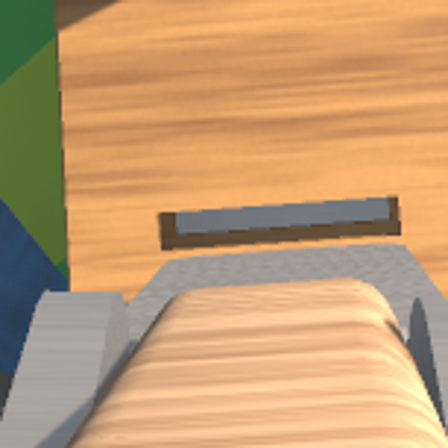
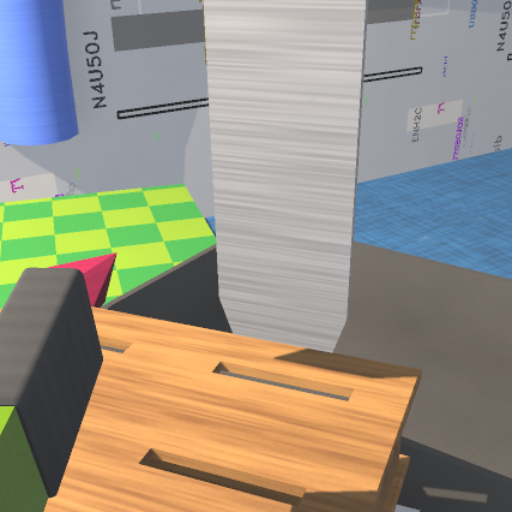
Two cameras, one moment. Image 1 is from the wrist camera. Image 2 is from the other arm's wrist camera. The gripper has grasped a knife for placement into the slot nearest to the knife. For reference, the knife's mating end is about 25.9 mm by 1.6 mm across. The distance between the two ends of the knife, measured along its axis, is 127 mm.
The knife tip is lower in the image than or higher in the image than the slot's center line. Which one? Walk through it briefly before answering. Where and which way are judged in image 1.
Tip at x=286, y=253, slot at x=278, y=224
Gap along the axis ≈ 7.3 mm
Pushed straight in, it lands at x=287, y=247
Its miss has a component of 23.0 px toward the bottom of the picture
Scale that way ≈ 8.85 px/mm
Offset = 23.0 / 8.85 = 2.6 mm
Answer: lower
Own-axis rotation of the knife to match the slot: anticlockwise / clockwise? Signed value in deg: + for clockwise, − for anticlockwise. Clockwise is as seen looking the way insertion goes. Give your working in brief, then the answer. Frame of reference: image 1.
Across its tip, its midline runs from x=196, y=259 to x=377, y=246
Matched to the slot, that would run from x=196, y=259 to x=377, y=246
So it's rolled about 0°
Answer: 0
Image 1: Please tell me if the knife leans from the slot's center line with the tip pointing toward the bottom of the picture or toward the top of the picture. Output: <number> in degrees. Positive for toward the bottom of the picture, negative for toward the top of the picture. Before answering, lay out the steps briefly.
Tip at x=286, y=253
50 mm back along its center line: x=280, y=310
If it were straight, that would be at x=279, y=313
The difference has a component of 2.2 px toward the top of the picture
At about 13.02 px/mm, that's 2.2 / 13.02 = 0.2 mm
Its rear end leans asin(0.2 / 50) = 0° that way
Answer: 0
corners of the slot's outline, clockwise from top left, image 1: x=156, y=213, x=397, y=195, x=401, y=235, x=159, y=252
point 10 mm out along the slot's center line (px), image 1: x=276, y=231
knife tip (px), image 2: x=282, y=342
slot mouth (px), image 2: x=281, y=380
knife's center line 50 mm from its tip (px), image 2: x=282, y=74
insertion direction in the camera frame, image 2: [0.02, 0.84, 0.54]
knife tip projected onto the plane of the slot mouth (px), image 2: x=282, y=372
